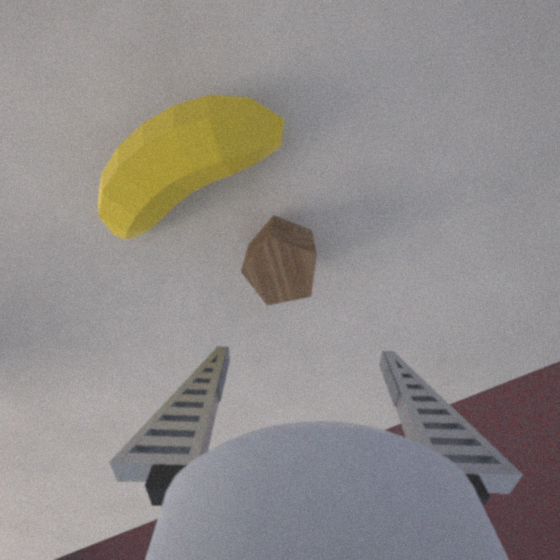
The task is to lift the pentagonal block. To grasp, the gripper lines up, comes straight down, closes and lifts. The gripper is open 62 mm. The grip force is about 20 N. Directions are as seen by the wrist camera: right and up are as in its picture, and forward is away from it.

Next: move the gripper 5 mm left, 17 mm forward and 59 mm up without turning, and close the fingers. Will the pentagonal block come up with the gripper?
No
